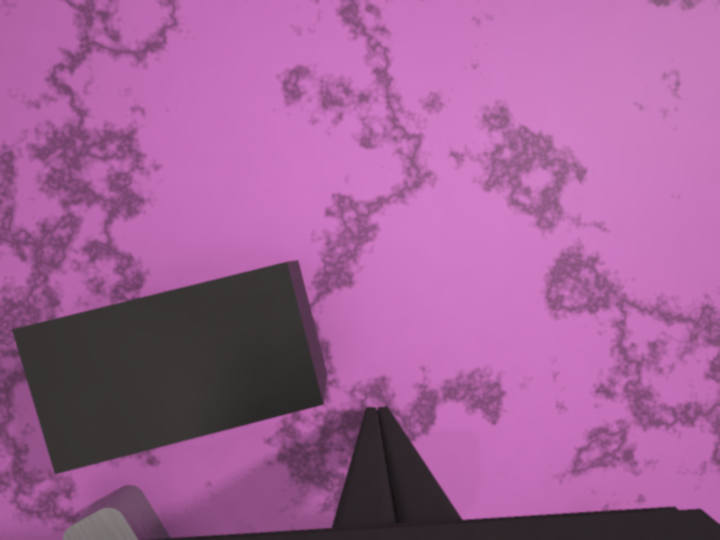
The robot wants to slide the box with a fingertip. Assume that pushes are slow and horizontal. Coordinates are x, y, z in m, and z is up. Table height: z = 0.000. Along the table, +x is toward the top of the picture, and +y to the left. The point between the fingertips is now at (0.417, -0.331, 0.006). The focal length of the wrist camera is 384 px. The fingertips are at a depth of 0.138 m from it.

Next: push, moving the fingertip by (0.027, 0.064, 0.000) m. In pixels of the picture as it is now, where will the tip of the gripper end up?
(194, 349)

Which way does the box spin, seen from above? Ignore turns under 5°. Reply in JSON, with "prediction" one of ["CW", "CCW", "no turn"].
{"prediction": "CCW"}
